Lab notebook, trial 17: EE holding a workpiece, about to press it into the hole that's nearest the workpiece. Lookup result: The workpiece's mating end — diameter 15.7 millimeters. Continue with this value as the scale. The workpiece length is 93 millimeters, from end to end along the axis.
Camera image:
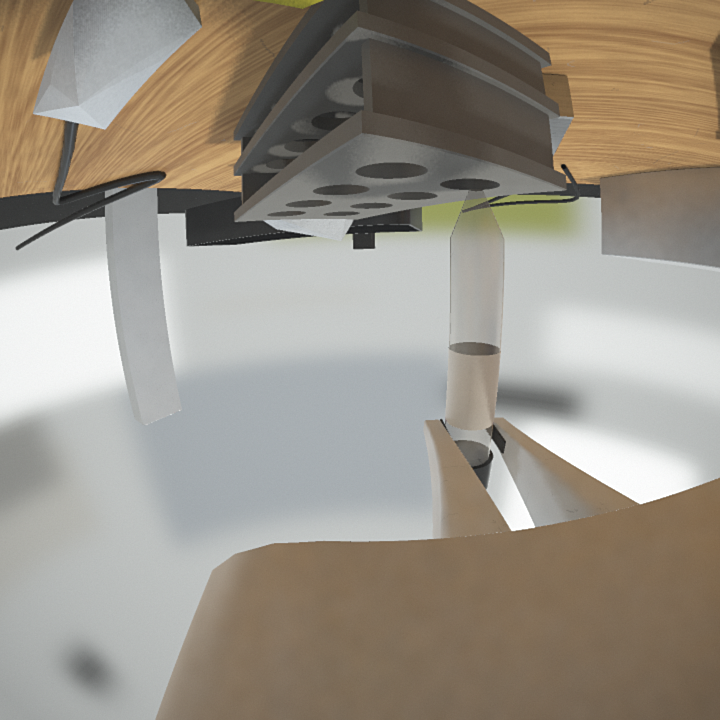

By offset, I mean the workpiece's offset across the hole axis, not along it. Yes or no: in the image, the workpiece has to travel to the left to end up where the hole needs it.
Yes
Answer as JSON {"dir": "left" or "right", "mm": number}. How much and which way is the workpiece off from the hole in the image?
{"dir": "right", "mm": 2}
